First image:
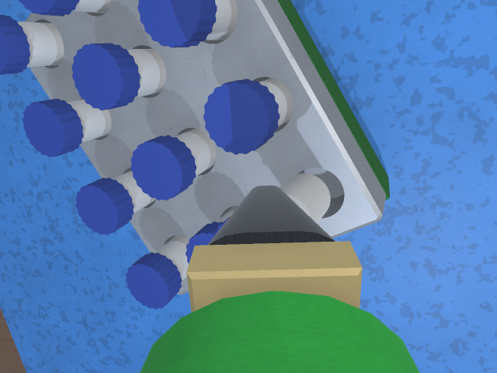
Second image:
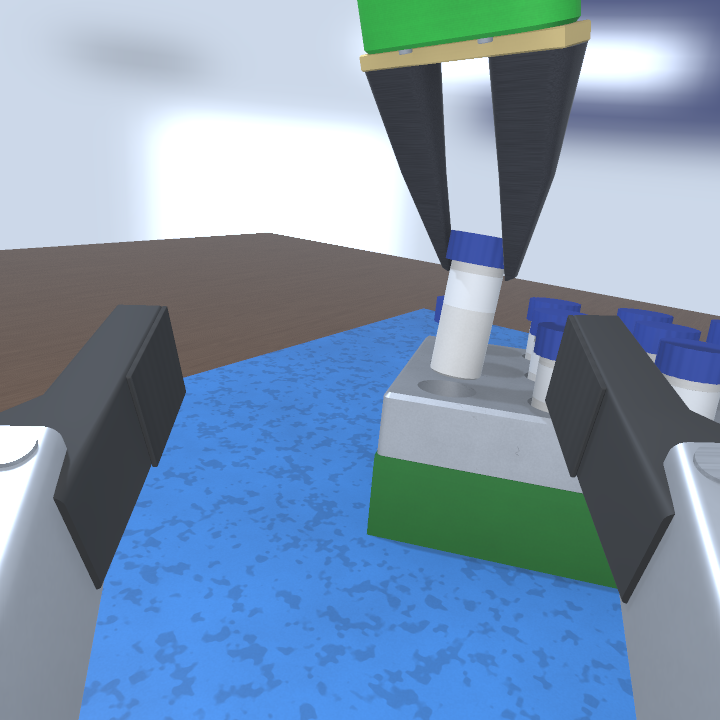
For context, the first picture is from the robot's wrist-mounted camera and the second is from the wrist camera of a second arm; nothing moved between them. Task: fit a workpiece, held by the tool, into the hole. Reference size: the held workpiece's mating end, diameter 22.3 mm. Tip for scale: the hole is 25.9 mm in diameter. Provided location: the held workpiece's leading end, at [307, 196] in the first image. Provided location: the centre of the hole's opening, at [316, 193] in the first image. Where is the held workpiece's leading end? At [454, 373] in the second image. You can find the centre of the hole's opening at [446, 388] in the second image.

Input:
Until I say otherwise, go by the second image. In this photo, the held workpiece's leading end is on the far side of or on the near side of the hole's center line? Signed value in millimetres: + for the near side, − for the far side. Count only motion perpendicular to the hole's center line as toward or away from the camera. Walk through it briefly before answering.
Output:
The second image: leading end at [454, 373], hole at [446, 388]
The first image: leading end at [307, 196], hole at [316, 193]
Let g be the gap along the axis, d the offset away from the second image's camera, and s the offset to the right in the second image
s ≈ 2.5 mm
In the second image it looks 7.1 mm out along the axis: 0.96 g + 0.27 d = 7.1
In the first image it looks 3.3 mm out along the axis: 0.42 g + 0.8 d - 0.42 s = 3.3
Solving: g = 6.9 mm, d = 1.8 mm
Answer: -1.8

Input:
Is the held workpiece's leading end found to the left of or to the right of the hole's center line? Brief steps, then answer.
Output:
Leading end at [454, 373], hole at [446, 388]
Gap along the axis ≈ 6.8 mm
Pushed straight in, it lands at [452, 388]
Its miss has a component of 5.8 px right
Scale that way ≈ 2.29 px/mm
Offset = 5.8 / 2.29 = 2.5 mm
Answer: Right

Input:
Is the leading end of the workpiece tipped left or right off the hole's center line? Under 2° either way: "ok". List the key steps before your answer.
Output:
Leading end at [454, 373]
50 mm back along its center line: [479, 259]
If it were straight, that would be at [471, 258]
The difference has a component of 8.1 px right
At about 2.41 px/mm, that's 8.1 / 2.41 = 3.4 mm
Its back end leans asin(3.4 / 50) = 4° that way, so its leading end points left
Answer: Left

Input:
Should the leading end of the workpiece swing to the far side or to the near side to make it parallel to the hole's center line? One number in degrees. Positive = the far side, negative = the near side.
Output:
2
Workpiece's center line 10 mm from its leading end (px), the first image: [300, 203]
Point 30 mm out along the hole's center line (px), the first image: [299, 220]
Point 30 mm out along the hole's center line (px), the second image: [456, 321]
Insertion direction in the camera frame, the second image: [-0.10, 0.97, 0.24]
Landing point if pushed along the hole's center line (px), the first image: [310, 190]

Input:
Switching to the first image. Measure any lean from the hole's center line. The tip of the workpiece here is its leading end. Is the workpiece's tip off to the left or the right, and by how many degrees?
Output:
The right, 4°

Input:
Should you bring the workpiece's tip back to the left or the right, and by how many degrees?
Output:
The left, 4°
